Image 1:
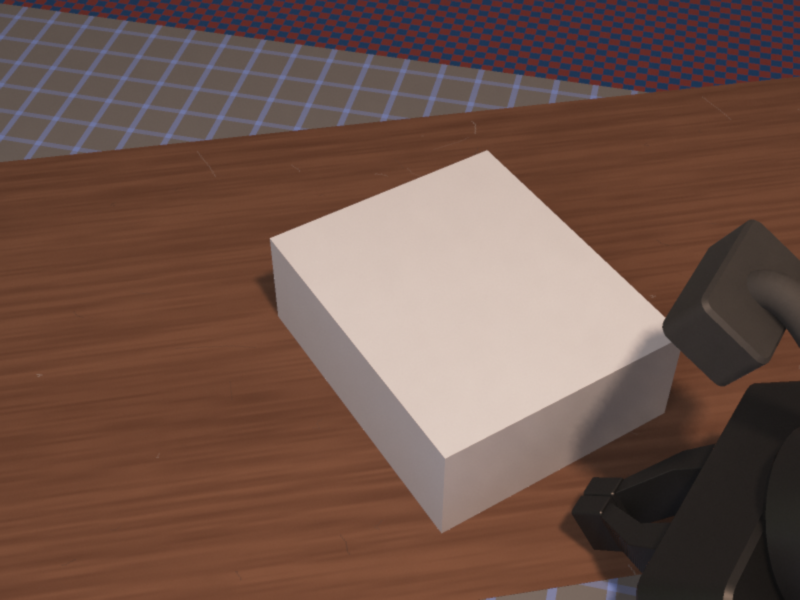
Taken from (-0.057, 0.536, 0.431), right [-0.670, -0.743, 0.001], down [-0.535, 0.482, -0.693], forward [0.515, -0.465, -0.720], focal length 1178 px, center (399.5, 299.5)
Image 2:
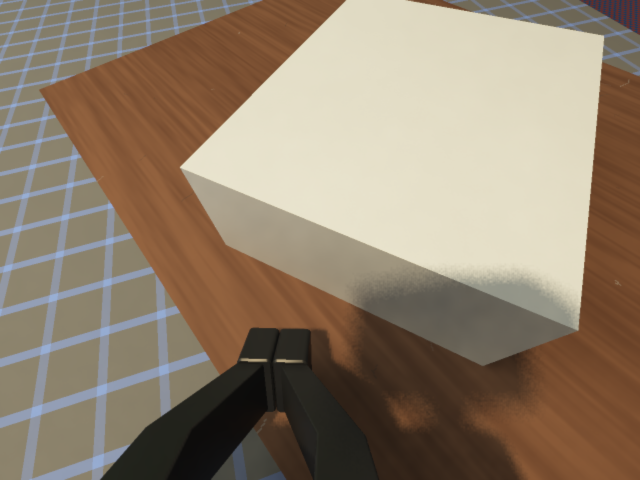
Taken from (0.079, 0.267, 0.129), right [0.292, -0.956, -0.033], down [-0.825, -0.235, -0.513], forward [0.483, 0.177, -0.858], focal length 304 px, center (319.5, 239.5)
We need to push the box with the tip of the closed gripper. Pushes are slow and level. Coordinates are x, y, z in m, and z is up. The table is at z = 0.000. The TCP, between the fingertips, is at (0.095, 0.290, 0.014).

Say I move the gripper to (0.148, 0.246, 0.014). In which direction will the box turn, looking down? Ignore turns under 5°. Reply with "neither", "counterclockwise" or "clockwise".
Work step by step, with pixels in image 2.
The push goes from (281, 352) to (422, 255).
In image 2, it goes mostly right.
The center of mass is at (407, 144). Projected to the push's height, it's at (402, 164).
The push's line passes below the center of mass.
Pushing right, below the center of mass, turns it counterclockwise.
Answer: counterclockwise

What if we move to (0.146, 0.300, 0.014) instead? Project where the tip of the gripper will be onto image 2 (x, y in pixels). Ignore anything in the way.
(301, 231)

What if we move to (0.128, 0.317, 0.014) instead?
(250, 255)
